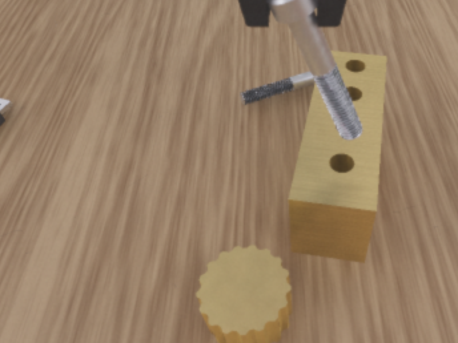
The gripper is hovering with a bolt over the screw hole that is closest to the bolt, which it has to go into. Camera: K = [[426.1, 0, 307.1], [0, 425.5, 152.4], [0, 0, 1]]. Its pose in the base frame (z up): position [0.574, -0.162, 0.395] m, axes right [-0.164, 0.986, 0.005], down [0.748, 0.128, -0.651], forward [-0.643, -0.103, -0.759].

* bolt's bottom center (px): (351,131)
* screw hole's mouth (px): (341,163)
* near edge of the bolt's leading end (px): (351,140)
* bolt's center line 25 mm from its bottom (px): (327,77)
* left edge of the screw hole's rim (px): (329,161)
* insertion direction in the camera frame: [-0.01, 0.65, 0.76]
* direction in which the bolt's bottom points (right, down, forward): [0.36, 0.61, 0.71]
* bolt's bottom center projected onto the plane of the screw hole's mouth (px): (347,167)
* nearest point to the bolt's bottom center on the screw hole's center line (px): (345,127)
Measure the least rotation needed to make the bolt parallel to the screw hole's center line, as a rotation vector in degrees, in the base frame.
[-21, -3, 0]
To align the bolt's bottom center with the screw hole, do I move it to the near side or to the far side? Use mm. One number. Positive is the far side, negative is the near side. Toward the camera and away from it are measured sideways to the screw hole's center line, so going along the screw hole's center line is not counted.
+1.9
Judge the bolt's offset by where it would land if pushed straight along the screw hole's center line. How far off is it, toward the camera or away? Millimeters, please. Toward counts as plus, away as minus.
+1.9 mm
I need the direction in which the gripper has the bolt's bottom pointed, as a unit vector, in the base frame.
[-0.06, 0.36, -0.93]
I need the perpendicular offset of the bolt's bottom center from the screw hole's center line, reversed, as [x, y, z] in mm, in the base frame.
[-1.8, -2.3, 0.0]
